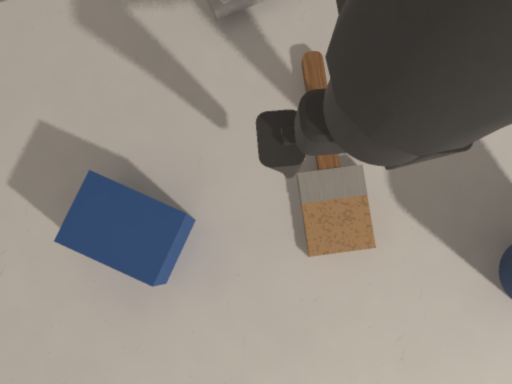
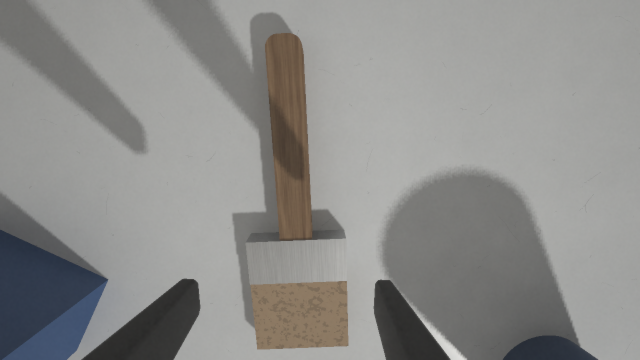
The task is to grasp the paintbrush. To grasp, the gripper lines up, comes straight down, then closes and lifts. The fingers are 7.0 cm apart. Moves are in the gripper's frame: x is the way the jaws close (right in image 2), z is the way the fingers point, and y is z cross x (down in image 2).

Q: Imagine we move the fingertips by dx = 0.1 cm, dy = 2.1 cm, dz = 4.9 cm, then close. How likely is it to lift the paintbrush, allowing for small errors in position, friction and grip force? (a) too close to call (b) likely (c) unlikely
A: b

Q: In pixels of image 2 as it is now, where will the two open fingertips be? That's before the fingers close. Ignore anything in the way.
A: [239, 275] and [358, 276]
